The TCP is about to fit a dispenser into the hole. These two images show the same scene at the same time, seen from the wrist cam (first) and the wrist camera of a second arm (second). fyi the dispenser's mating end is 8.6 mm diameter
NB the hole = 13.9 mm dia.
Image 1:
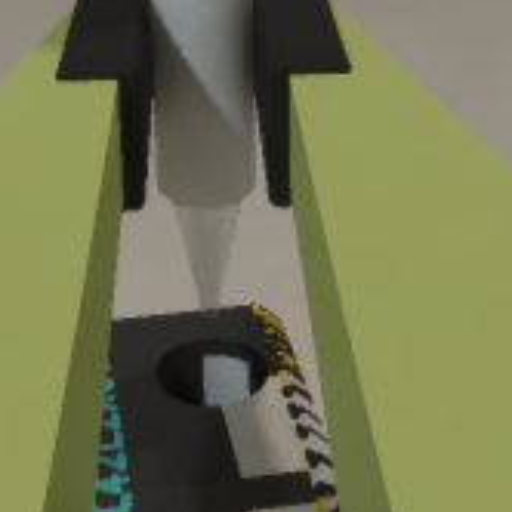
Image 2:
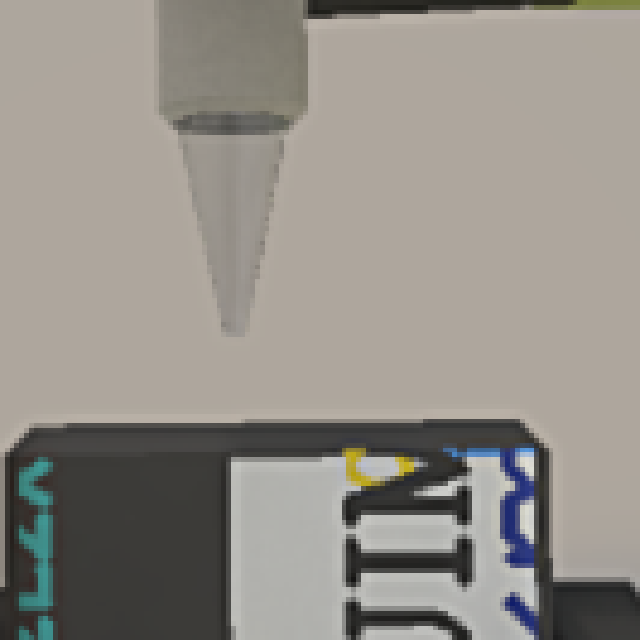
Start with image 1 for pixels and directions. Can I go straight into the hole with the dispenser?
Yes. It's lined up and straight, so slide it straight in.
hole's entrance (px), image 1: (211, 370)
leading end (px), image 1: (210, 314)
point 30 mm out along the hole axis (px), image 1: (205, 140)
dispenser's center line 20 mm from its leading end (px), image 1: (205, 159)
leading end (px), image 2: (234, 333)
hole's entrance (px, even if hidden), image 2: (236, 432)
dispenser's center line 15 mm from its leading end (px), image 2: (232, 138)
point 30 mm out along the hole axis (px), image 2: (231, 42)
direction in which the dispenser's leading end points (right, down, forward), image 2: [0.01, 1.00, -0.03]
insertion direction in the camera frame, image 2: [0.01, 1.00, -0.03]
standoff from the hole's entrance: 8 mm
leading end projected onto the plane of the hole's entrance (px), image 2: (236, 432)
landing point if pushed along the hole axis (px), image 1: (211, 370)
